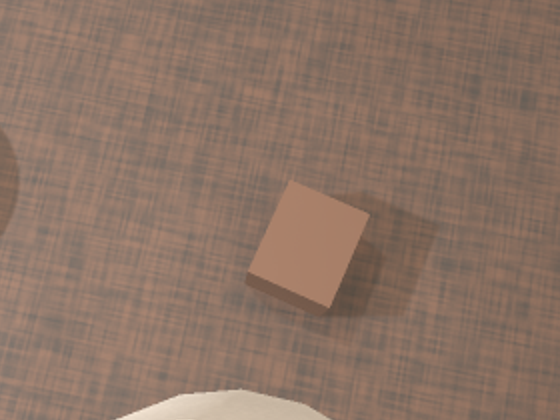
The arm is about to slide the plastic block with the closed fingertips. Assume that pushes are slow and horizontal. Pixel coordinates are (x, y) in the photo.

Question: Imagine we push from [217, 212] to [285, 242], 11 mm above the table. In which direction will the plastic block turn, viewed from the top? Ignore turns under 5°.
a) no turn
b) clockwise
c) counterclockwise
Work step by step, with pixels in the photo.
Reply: In the photo, it goes mostly right.
The center of mass is at [304, 250].
The push's line passes through the center of mass.
Pushing right, through the center of mass, slides it with almost no turn.
Answer: a
